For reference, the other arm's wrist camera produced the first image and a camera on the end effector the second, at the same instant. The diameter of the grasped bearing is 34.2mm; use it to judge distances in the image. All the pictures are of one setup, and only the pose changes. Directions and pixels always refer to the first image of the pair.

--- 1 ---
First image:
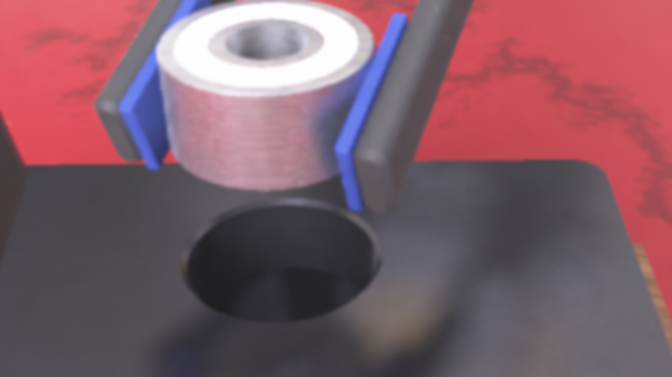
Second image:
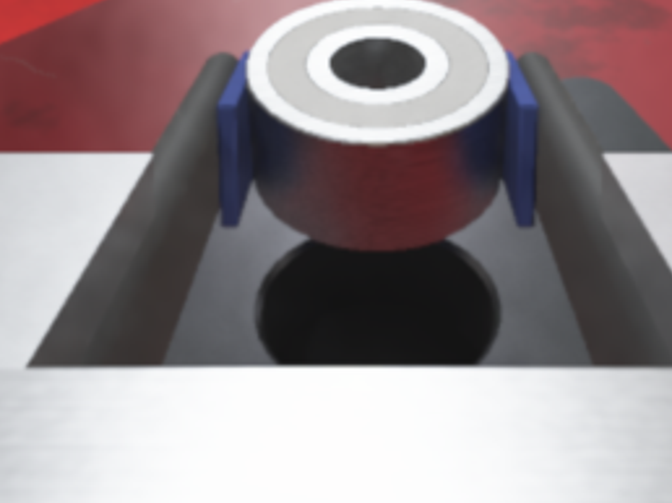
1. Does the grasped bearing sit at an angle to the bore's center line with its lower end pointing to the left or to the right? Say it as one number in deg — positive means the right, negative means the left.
0.0
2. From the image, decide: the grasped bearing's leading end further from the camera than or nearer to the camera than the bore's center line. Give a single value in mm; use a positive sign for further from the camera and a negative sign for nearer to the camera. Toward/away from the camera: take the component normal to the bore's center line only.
0.0
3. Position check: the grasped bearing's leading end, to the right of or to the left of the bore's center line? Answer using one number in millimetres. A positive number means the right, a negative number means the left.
0.0
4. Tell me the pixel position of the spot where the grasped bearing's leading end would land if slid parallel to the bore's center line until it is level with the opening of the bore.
(282, 255)

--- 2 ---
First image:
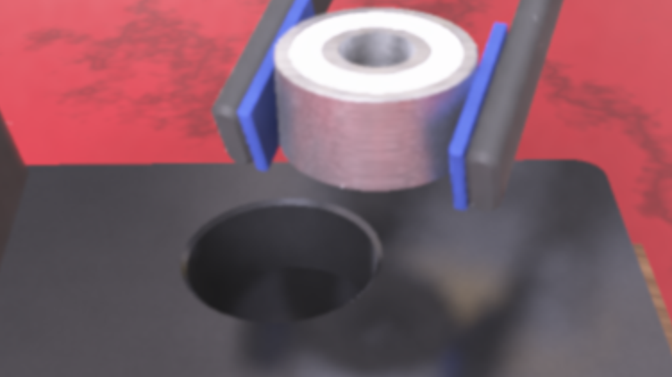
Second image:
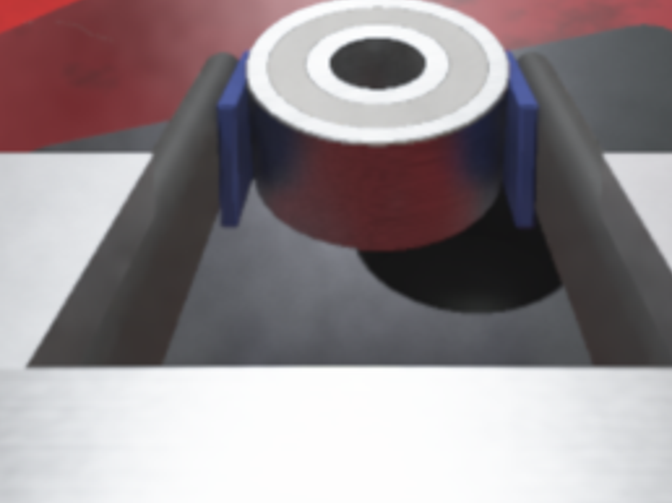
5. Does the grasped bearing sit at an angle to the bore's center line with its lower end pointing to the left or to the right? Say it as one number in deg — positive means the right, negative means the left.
0.0
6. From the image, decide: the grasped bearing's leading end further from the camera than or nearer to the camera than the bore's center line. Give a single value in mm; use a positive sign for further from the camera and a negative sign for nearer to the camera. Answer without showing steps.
5.5
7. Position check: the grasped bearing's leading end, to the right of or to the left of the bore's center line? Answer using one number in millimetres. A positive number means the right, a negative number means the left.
17.8
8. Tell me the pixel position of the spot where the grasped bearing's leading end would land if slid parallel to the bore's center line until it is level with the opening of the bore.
(377, 233)

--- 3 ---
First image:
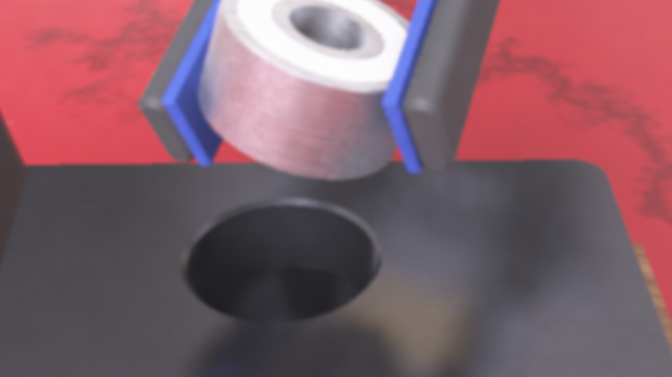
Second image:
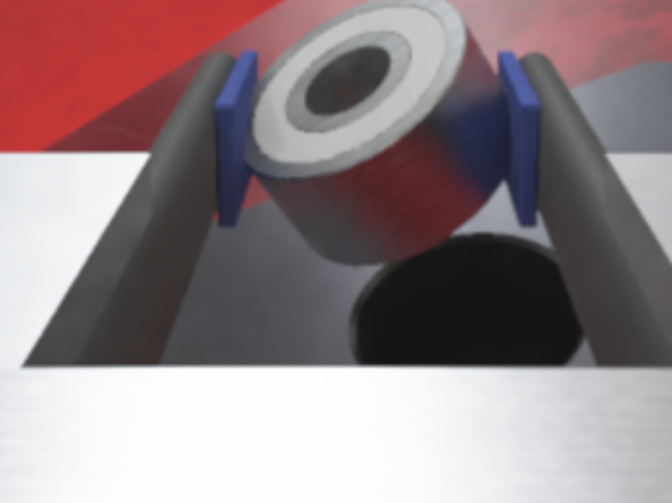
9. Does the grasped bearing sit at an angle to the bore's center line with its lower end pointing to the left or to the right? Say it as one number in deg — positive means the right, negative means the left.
-17.9
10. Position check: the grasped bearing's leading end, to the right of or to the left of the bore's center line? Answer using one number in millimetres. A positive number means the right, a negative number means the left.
4.7
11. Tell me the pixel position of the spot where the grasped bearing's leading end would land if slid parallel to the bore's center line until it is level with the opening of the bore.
(308, 255)

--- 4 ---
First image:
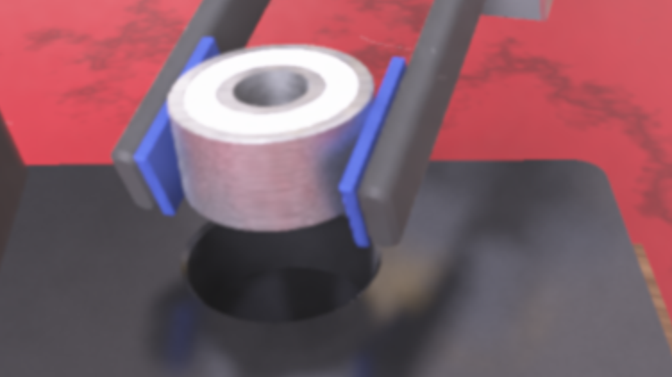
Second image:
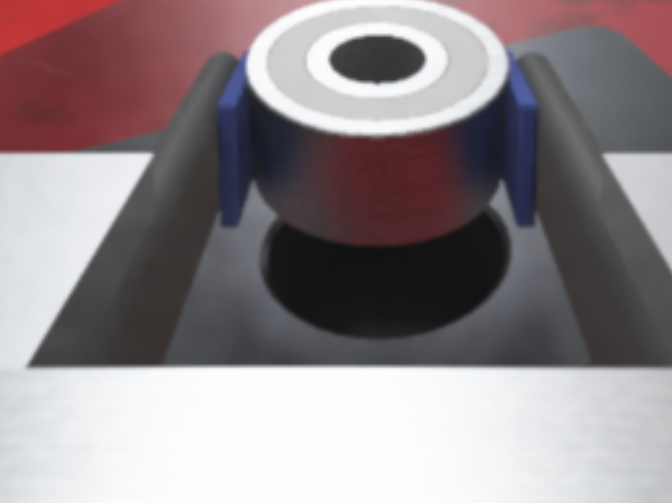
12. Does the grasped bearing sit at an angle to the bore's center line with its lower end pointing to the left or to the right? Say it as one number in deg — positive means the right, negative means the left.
2.8
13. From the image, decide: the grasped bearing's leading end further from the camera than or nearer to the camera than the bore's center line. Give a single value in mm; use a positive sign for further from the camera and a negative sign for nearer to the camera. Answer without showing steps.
1.9
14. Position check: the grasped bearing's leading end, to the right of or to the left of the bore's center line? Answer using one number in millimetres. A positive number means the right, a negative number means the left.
1.0
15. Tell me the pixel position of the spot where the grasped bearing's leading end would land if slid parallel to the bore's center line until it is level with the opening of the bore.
(287, 248)

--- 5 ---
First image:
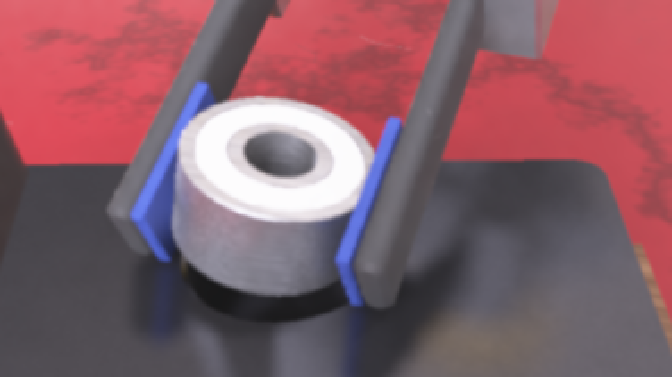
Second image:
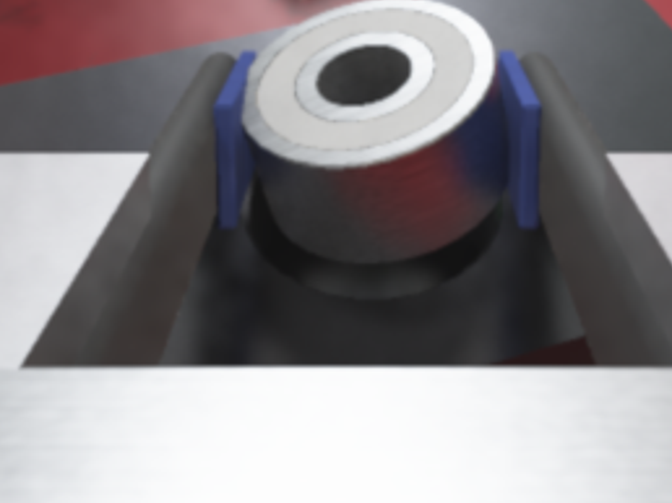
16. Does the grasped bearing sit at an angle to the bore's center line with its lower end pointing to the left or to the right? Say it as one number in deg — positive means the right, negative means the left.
-10.5
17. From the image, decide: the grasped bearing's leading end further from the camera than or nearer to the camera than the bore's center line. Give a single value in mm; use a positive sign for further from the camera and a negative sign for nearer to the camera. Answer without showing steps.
1.2
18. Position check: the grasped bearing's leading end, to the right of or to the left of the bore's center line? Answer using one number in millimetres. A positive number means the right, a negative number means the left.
-2.1
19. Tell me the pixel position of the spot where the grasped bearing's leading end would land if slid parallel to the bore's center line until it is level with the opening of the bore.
(270, 252)
